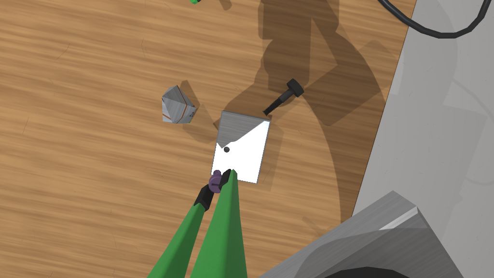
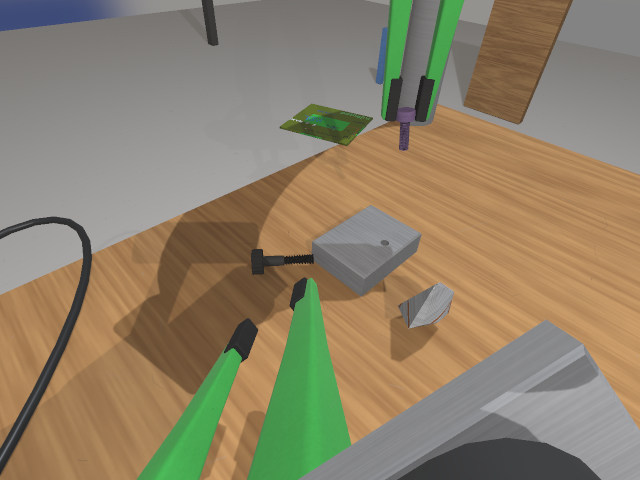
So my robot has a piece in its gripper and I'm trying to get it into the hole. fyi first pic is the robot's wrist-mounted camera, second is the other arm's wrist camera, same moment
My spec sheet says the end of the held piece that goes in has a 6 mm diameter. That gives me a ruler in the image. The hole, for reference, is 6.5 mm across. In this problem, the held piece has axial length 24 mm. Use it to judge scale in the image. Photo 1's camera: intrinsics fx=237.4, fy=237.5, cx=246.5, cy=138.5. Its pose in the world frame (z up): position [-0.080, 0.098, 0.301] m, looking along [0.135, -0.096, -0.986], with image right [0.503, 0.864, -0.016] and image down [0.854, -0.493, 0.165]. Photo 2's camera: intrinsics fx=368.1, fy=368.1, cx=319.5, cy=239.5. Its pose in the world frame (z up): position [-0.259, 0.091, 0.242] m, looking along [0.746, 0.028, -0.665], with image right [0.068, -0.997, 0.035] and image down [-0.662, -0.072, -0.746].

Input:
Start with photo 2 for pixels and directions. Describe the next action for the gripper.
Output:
Tilt the piece's tail end 8° right and 4° towards the camera, pivoting on its tip. Shift the piece 1.3 mm towards the camera. Then guide it straight in.
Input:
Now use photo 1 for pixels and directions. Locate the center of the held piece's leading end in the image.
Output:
(217, 173)
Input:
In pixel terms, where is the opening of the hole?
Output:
(226, 149)
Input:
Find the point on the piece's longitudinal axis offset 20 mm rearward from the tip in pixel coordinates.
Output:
(217, 182)
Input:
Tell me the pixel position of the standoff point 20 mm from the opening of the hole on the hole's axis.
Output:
(224, 153)
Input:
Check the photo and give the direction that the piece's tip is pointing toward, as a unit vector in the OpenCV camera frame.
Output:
[-0.14, -0.18, 0.97]
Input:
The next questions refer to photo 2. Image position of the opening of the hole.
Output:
(384, 242)
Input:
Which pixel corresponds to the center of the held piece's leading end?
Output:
(403, 149)
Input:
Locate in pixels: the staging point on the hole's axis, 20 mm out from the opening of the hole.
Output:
(389, 222)
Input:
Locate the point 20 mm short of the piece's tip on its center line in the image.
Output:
(405, 117)
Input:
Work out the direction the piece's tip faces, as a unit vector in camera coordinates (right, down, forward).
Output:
[0.08, 0.80, 0.59]
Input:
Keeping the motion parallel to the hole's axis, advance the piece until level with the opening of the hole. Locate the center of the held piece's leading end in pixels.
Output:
(384, 241)
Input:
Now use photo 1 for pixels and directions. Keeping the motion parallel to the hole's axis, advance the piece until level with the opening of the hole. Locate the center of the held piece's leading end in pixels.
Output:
(227, 150)
